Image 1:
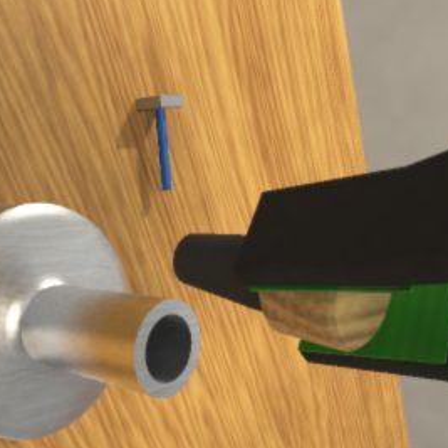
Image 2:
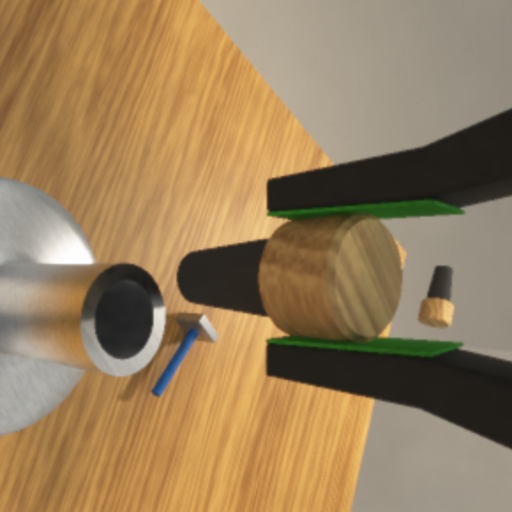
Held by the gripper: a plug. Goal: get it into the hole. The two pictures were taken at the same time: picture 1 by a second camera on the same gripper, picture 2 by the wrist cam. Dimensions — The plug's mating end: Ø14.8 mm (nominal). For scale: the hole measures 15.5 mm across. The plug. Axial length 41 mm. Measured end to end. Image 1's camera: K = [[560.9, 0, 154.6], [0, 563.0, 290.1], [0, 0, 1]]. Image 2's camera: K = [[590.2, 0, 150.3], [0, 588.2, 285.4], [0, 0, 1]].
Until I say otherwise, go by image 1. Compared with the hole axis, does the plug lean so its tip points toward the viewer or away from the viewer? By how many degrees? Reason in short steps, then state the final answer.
Tip at [191, 258]
30 mm back along its center line: [308, 282]
If it were straight, that would be at [317, 266]
The difference has a component of 5.4 px toward the viewer
At about 2.62 px/mm, that's 5.4 / 2.62 = 2.1 mm
Its tail end leans asin(2.1 / 30) = 4° that way, so its tip points away from the viewer
Final answer: 4° away
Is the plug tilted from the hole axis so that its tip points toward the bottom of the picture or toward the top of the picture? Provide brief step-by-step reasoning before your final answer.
Tip at [191, 258]
30 mm back along its center line: [308, 282]
If it were straight, that would be at [317, 266]
The difference has a component of 17.1 px toward the bottom of the picture
At about 5.46 px/mm, that's 17.1 / 5.46 = 3.1 mm
Its tail end leans asin(3.1 / 30) = 6° that way, so its tip points toward the top of the picture
Final answer: Up
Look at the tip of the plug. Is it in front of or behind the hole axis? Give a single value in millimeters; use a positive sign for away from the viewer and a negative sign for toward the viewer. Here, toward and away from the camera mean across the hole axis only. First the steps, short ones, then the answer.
Image 1: tip at [191, 258], hole at [169, 348]
Image 2: tip at [197, 277], hole at [125, 319]
Let g be the gap along the axis, d the offset away from image 1's camera, and s the offset downward in image 1
s ≈ -20.3 mm
In image 1 it looks 0.9 mm out along the axis: 0.76 g + 0.64 d + 0.07 s = 0.9
In image 2 it looks -10.6 mm across the axis (down is positive): 0.83 d + 0.56 s = -10.6
Solving: g = 2.3 mm, d = 0.9 mm
Final answer: +0.9
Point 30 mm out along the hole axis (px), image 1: [290, 373]
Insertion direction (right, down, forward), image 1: [-0.73, -0.09, 0.68]
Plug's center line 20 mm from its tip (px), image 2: [268, 277]
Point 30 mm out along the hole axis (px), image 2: [252, 332]
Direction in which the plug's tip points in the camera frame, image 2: [-0.61, -0.01, 0.80]
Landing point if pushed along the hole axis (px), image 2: [189, 277]
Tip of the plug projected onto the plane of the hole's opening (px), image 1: [184, 258]
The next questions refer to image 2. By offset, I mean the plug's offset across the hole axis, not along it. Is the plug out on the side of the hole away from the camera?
Yes
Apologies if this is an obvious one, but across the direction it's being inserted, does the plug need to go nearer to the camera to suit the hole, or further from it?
nearer
